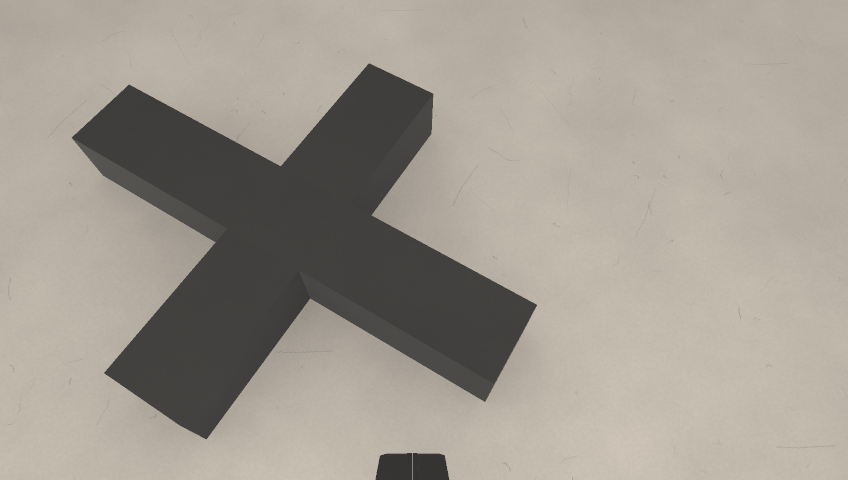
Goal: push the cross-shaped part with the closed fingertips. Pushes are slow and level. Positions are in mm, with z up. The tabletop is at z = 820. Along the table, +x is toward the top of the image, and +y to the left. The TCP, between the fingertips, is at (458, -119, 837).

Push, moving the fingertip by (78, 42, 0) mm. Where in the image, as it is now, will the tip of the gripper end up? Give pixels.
(282, 201)

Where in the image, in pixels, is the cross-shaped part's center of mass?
(295, 233)

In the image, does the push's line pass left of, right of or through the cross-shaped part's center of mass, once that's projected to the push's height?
Through it

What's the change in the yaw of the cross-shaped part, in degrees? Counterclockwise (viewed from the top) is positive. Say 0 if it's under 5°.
0
